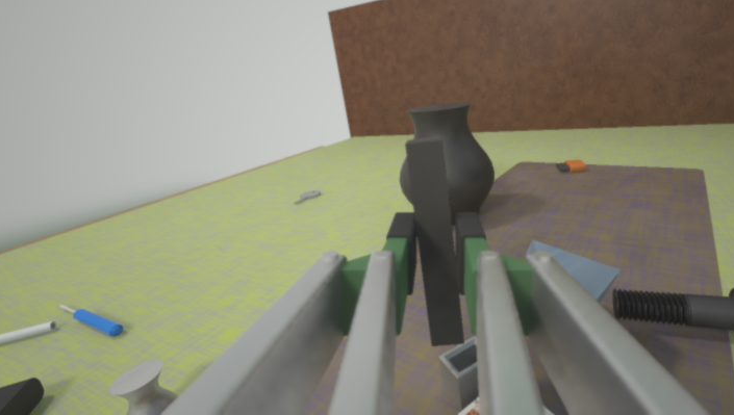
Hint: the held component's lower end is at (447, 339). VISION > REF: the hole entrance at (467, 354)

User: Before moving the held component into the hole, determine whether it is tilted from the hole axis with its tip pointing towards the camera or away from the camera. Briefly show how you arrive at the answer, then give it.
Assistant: Tip at (447, 339)
50 mm back along its center line: (435, 233)
If it were straight, that would be at (434, 236)
The difference has a component of 2.5 px away from the camera
At about 1.07 px/mm, that's 2.5 / 1.07 = 2.3 mm
Its upper end leans asin(2.3 / 50) = 3° that way, so its tip points towards the camera
=> Towards

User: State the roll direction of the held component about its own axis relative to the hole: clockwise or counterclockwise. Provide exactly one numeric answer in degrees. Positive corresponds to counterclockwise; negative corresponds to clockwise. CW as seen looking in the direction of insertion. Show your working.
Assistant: Across its tip, its midline runs from (433, 340) to (462, 338)
Matched to the hole, that would run from (435, 346) to (460, 333)
So it's rolled about 33° clockwise
=> -33

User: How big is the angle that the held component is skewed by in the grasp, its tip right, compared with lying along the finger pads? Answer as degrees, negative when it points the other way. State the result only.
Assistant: +6

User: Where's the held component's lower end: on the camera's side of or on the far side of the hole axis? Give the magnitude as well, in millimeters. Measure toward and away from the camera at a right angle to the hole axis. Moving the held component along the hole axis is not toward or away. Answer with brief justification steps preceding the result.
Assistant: Tip at (447, 339), hole at (467, 354)
Gap along the axis ≈ 11.5 mm
Pushed straight in, it lands at (450, 360)
Its miss has a component of 4.2 px towards the camera
Scale that way ≈ 1.71 px/mm
Offset = 4.2 / 1.71 = 2.5 mm
=> Camera's side, 2.5 mm

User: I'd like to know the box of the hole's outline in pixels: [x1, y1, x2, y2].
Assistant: [447, 341, 486, 369]

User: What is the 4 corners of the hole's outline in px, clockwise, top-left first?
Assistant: (447, 356), (474, 341), (486, 352), (459, 369)

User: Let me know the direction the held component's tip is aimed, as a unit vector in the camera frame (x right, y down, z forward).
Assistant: [0.11, 0.97, 0.22]
